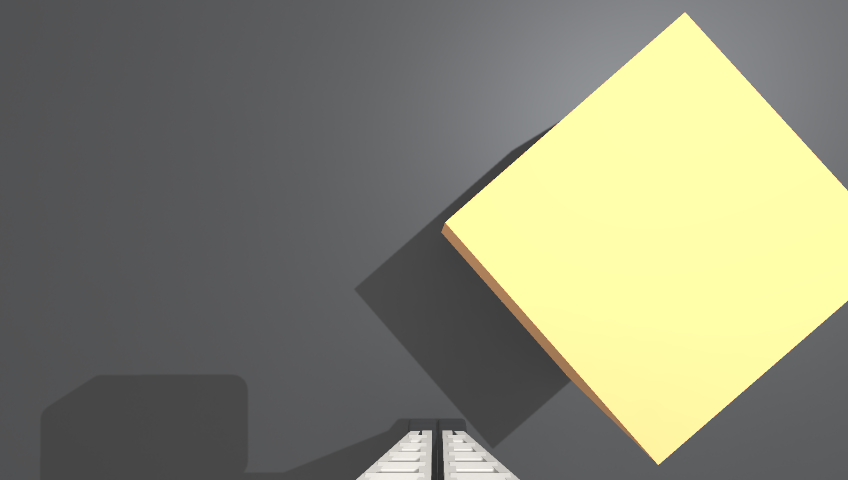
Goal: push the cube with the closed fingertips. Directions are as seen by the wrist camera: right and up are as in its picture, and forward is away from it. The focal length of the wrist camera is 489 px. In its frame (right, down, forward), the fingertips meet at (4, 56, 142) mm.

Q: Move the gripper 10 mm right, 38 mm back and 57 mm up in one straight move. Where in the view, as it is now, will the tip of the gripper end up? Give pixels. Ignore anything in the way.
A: (488, 234)

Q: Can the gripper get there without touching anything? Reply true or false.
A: false
